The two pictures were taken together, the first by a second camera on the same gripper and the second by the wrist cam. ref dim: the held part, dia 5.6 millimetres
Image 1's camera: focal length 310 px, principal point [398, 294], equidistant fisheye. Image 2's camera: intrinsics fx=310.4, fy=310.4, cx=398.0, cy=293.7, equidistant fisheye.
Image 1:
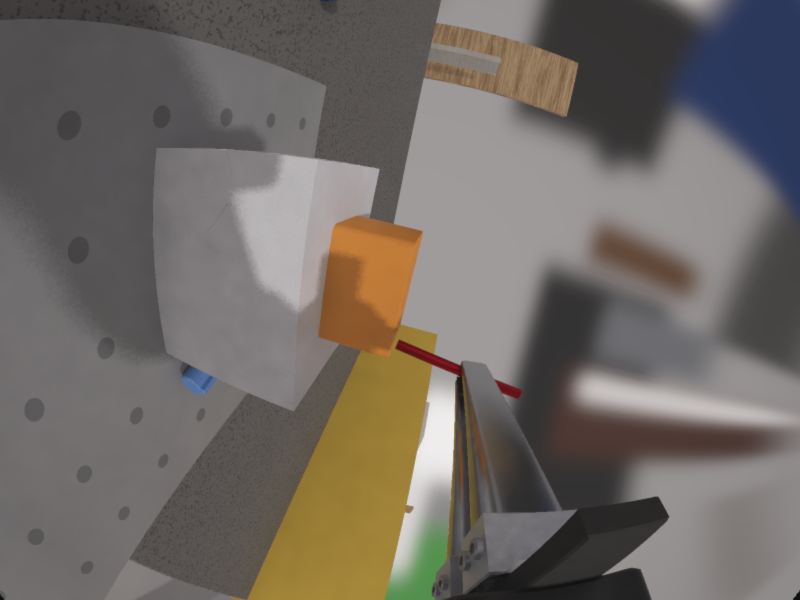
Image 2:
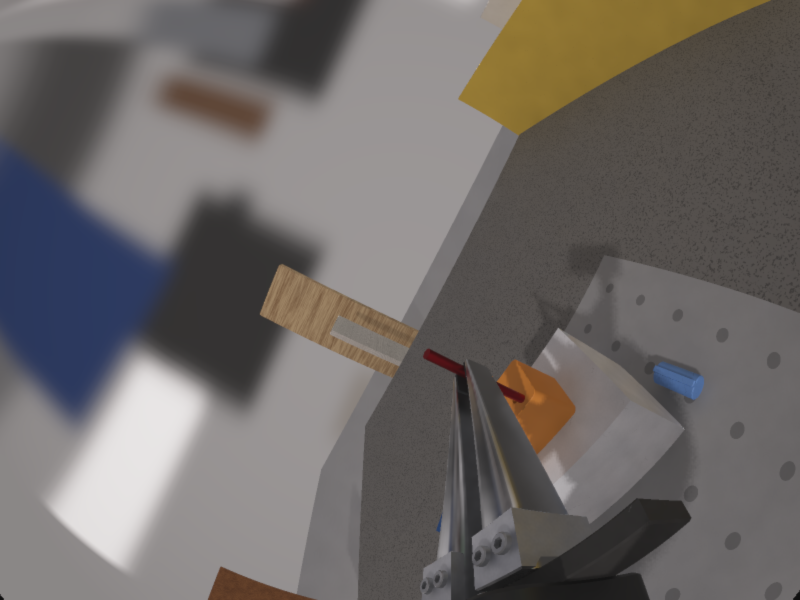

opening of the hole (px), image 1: [397, 327]
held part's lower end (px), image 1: [397, 344]
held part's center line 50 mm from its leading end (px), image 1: [483, 380]
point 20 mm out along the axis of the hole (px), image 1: [432, 336]
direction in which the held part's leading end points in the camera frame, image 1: [-0.91, -0.38, 0.15]
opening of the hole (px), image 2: [515, 399]
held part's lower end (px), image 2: [521, 398]
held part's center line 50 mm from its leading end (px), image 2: [460, 370]
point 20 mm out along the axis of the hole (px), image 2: [491, 389]
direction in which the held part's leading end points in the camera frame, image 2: [0.84, 0.47, 0.28]
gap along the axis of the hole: 3 mm
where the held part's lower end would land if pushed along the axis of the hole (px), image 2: [524, 400]
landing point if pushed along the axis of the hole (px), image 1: [392, 342]
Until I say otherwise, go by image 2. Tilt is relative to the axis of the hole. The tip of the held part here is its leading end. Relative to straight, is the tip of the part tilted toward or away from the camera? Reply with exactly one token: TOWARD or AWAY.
AWAY
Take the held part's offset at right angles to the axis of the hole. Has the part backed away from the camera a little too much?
No
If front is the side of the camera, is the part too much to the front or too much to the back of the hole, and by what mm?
Too much to the front, 9 mm.
